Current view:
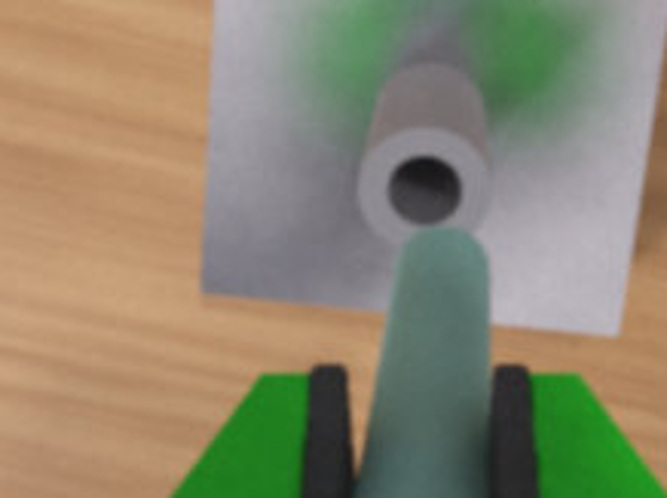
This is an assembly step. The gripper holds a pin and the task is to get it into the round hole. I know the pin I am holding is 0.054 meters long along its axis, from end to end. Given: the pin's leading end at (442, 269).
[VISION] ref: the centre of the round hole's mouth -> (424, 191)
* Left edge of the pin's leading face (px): (396, 266)
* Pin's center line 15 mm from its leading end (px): (434, 365)
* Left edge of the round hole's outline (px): (387, 189)
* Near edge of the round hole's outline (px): (426, 155)
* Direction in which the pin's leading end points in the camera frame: [0.06, -0.27, 0.96]
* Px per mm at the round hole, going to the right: 9.0
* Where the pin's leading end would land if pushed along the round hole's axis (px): (445, 156)

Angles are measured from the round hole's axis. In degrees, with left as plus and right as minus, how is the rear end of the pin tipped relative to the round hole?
+1.8°

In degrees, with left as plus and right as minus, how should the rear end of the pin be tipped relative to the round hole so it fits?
-1.8°

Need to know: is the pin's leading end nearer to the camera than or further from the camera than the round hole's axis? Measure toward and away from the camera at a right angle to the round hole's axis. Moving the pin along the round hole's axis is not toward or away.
Nearer

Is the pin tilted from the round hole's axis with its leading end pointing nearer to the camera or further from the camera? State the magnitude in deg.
1.3° nearer

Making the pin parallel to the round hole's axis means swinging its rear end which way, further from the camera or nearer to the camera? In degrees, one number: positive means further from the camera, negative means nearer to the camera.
-1.3
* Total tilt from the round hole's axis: 2.2°
